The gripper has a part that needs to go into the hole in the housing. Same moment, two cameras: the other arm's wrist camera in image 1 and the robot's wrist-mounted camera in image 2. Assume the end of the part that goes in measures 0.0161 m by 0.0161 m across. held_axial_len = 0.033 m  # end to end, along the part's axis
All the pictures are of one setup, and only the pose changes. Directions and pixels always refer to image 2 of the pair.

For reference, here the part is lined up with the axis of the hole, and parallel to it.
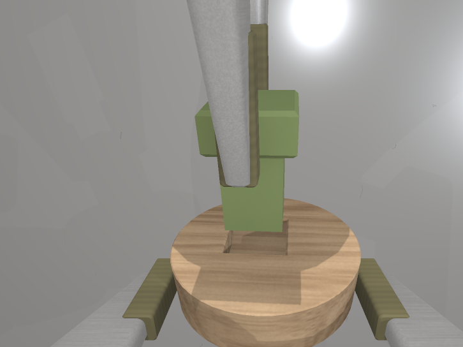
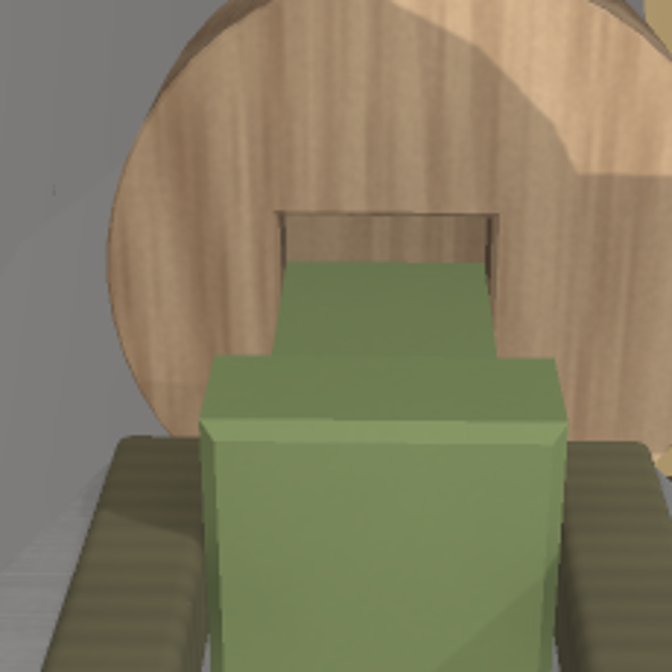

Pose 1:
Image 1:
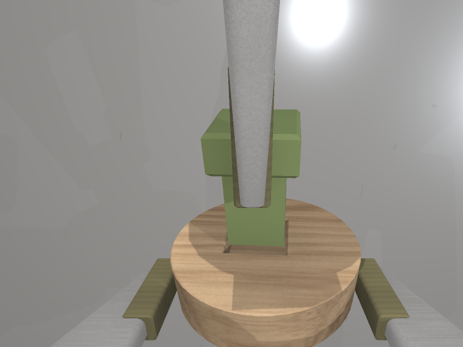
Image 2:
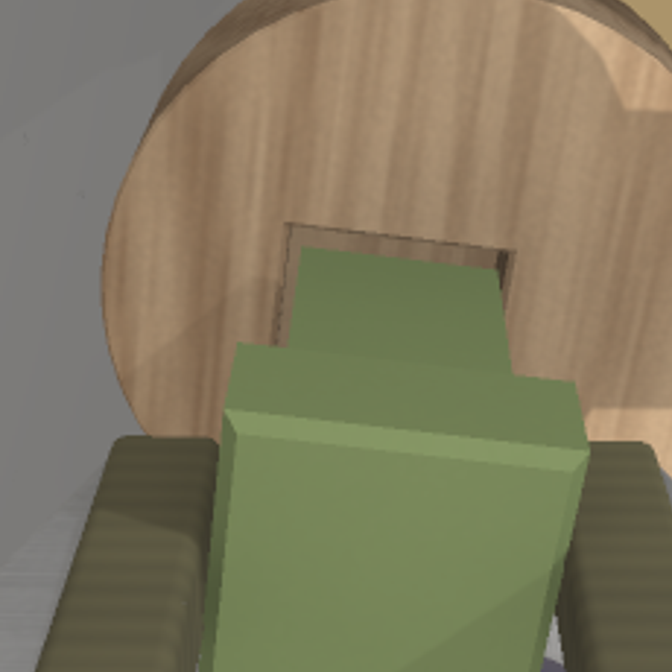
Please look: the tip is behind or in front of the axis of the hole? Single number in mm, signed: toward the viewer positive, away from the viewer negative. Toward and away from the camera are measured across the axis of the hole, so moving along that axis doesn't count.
0.6

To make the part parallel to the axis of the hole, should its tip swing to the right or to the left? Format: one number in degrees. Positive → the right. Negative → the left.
0

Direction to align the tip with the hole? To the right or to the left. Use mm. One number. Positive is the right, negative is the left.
-0.2

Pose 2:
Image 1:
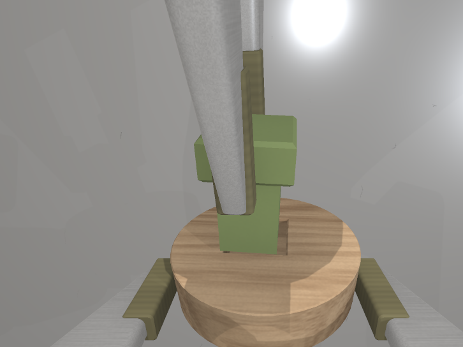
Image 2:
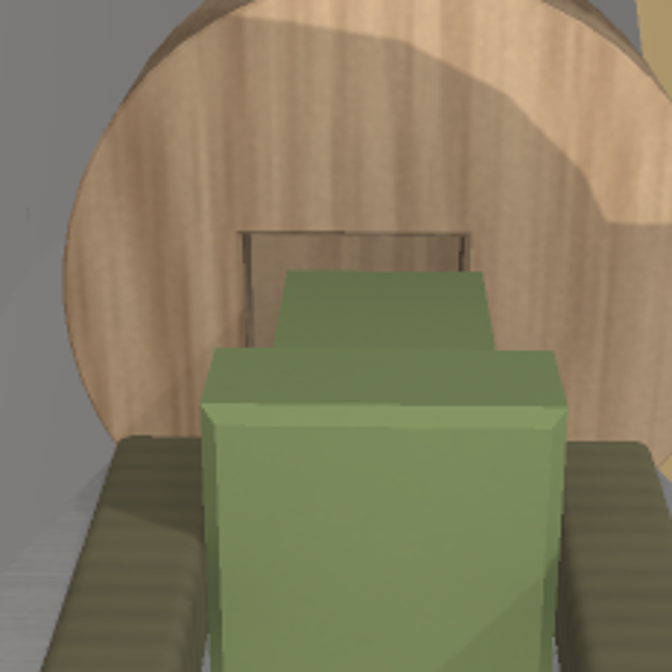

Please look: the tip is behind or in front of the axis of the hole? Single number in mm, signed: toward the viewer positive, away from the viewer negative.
-1.3

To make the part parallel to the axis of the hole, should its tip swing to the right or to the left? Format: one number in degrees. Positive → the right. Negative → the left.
0

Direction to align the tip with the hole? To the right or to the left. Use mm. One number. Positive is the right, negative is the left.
-2.7
